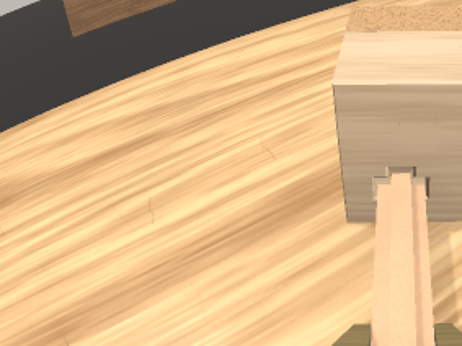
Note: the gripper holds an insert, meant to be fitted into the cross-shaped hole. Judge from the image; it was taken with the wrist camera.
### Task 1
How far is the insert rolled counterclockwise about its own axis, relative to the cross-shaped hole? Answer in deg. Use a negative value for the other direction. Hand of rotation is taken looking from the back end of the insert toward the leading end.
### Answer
0.0

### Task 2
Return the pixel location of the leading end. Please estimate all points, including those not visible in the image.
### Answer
[401, 190]

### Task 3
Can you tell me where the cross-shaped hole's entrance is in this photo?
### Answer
[400, 188]

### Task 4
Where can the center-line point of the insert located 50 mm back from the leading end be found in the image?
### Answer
[402, 321]

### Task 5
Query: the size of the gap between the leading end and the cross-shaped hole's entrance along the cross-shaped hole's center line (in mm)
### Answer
1.9 mm

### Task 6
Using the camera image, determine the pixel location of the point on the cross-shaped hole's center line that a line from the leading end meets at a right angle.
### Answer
[400, 192]

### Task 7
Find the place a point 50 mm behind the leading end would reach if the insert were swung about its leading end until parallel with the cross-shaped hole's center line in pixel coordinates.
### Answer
[402, 321]

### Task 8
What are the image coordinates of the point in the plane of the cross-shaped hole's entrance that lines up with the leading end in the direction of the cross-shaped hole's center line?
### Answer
[401, 186]
